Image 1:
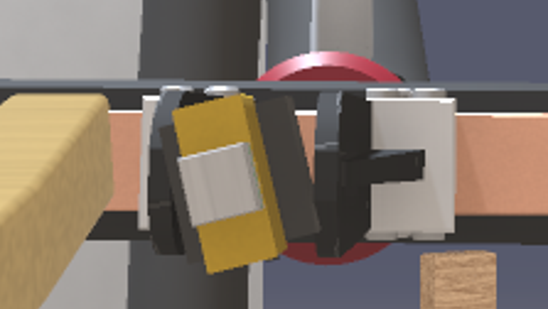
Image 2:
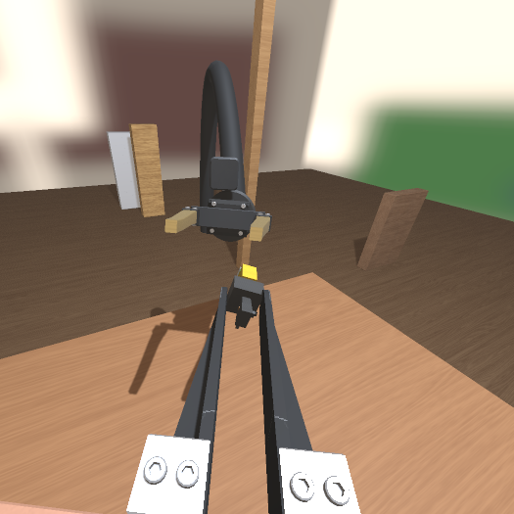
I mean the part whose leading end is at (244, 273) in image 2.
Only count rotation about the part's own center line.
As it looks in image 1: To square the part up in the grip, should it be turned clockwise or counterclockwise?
Clockwise

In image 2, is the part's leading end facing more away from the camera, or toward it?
Away

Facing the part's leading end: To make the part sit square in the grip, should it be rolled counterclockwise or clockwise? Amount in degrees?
Clockwise, 14°
